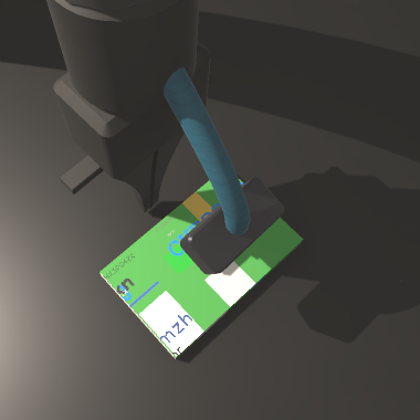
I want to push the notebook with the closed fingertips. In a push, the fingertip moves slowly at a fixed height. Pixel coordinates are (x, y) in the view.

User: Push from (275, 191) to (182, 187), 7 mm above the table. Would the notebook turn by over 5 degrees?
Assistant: Yes
